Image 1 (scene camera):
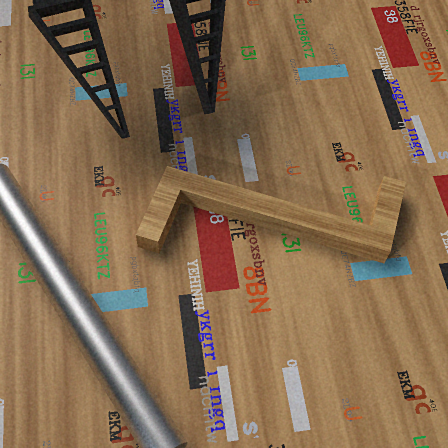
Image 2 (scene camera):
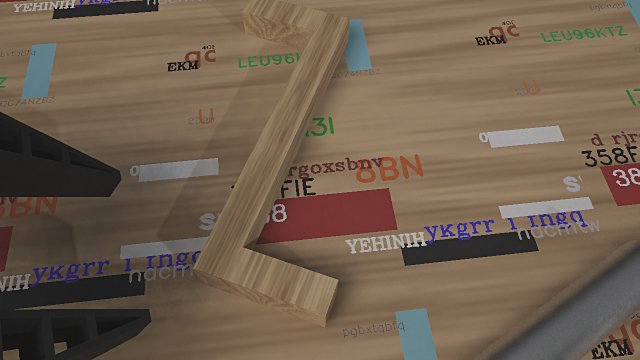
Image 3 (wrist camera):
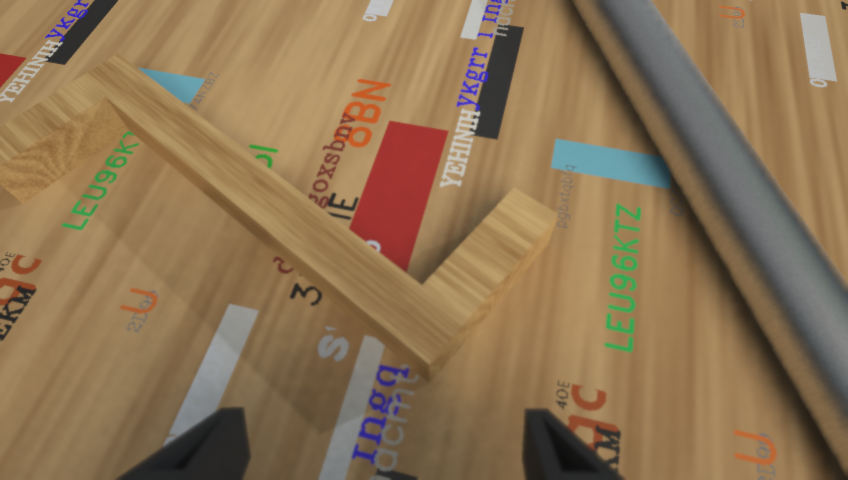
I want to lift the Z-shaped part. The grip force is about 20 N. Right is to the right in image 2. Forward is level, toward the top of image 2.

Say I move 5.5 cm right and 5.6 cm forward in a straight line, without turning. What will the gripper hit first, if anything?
Nothing
